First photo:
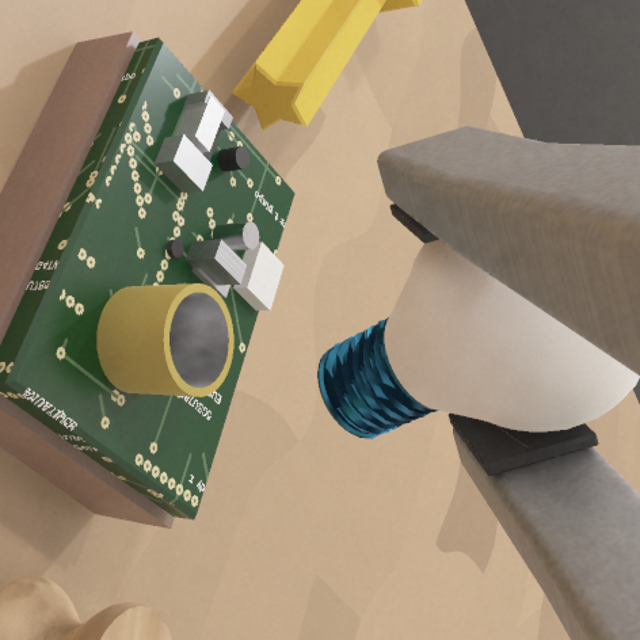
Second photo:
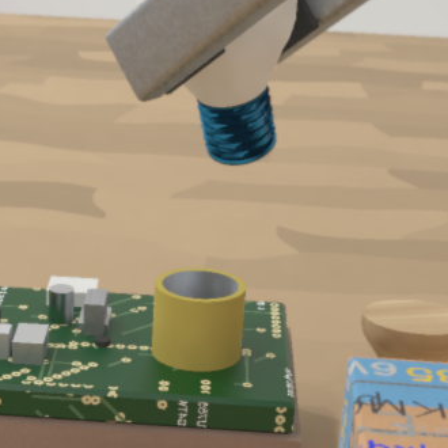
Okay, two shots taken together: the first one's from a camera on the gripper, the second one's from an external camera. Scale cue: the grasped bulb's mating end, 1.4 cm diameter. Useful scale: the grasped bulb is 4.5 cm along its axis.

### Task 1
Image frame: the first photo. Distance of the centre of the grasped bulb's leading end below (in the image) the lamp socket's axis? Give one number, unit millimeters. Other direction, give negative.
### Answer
7

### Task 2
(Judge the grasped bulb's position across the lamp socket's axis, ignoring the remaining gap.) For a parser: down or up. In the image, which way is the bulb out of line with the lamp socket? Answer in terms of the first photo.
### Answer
down

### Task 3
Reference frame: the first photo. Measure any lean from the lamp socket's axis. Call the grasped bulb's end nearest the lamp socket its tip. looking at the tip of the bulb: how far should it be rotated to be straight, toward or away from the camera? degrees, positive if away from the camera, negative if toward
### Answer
-12°

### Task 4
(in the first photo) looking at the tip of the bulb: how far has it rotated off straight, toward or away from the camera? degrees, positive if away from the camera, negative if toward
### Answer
+12°

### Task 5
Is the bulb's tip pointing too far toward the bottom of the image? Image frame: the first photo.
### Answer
Yes

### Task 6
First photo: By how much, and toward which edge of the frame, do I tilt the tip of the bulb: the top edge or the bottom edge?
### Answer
20° toward the top edge

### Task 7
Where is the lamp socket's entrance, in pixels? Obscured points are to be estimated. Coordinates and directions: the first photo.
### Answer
(200, 339)

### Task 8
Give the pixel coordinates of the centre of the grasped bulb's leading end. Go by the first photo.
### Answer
(351, 392)

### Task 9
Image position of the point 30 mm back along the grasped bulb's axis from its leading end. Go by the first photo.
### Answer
(518, 313)

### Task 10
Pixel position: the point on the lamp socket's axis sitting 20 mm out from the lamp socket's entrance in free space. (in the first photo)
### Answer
(302, 340)

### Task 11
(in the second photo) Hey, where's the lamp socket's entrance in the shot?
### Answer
(200, 284)

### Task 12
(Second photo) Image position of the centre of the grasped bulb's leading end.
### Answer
(241, 145)

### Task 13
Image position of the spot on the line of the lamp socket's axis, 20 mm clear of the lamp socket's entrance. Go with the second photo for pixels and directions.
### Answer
(206, 188)

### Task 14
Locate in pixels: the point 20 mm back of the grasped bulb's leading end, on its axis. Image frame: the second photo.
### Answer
(225, 57)

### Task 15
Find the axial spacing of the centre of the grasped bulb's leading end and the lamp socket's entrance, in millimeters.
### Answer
28 mm

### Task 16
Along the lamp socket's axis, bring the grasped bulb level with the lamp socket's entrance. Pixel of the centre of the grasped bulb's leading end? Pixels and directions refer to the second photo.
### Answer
(231, 279)

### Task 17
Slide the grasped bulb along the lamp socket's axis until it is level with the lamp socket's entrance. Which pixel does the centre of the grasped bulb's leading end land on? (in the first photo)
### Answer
(201, 385)

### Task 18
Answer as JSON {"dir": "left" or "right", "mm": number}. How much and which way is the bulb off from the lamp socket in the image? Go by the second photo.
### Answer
{"dir": "right", "mm": 6}

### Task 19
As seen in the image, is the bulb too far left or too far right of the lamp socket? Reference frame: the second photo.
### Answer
Too far right
